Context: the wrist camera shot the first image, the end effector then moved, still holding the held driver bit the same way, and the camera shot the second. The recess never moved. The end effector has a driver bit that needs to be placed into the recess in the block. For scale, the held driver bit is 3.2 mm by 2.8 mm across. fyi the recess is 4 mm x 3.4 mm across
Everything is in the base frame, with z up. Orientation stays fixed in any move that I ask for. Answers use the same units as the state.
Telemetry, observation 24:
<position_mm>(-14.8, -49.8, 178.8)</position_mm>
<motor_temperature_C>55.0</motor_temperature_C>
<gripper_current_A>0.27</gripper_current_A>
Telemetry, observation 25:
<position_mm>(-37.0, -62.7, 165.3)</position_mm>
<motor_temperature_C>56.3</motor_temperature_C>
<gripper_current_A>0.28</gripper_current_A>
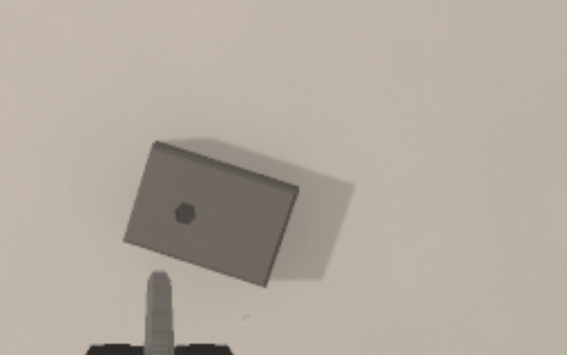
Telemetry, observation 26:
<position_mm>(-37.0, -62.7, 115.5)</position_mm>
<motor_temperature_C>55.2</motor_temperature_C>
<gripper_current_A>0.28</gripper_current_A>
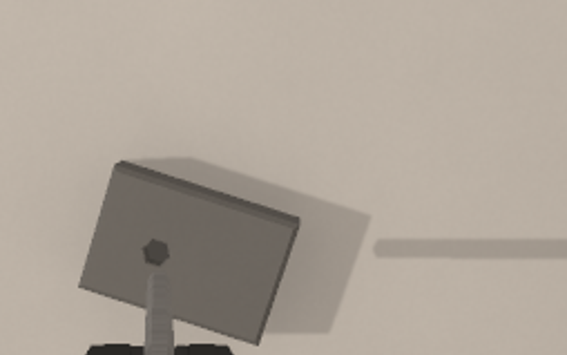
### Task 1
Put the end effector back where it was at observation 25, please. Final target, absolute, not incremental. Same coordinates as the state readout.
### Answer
(-37.0, -62.7, 165.3)
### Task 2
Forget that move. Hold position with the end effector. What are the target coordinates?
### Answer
(-37.0, -62.7, 115.5)
